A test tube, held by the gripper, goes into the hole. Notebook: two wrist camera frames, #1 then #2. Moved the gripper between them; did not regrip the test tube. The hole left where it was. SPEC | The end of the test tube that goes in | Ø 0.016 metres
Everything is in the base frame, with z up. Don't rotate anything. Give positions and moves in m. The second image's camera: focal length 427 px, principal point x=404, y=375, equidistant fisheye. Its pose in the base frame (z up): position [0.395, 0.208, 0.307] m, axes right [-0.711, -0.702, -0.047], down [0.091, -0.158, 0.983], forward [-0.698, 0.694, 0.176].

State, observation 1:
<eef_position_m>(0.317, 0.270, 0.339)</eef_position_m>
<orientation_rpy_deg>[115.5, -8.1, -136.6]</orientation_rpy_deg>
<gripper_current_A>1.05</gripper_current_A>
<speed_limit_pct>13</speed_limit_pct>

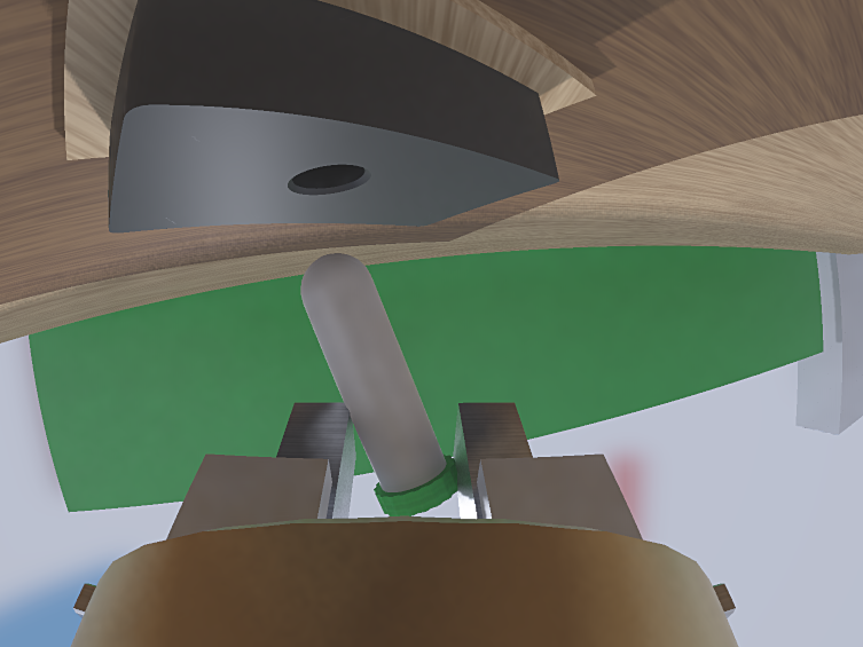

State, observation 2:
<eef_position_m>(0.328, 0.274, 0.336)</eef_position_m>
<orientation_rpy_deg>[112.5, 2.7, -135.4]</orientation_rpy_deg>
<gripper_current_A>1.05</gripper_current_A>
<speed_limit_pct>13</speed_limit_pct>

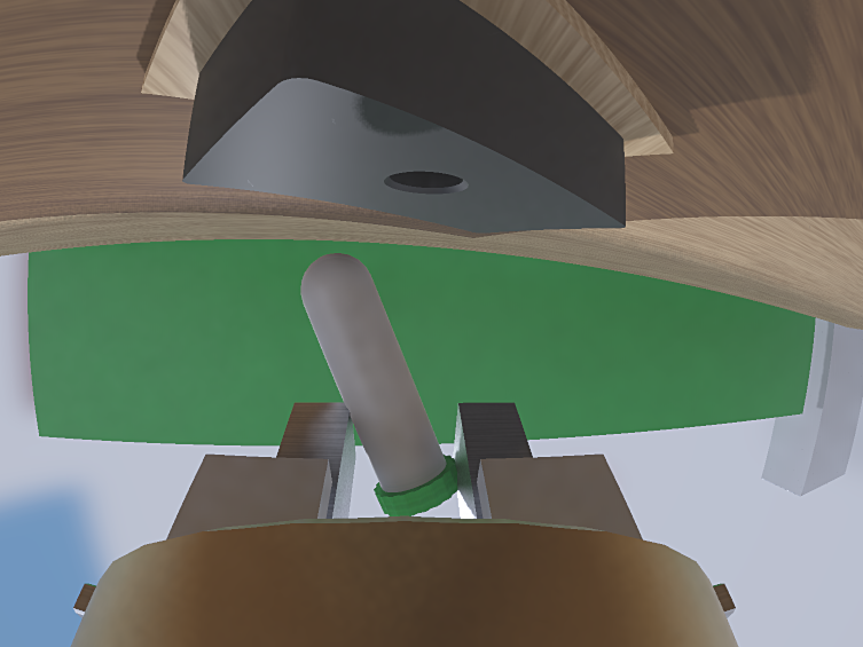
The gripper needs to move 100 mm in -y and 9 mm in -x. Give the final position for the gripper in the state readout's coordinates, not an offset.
(0.319, 0.174, 0.336)
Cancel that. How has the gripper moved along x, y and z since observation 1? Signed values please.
(0.011, 0.004, -0.003)
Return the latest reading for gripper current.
1.05 A
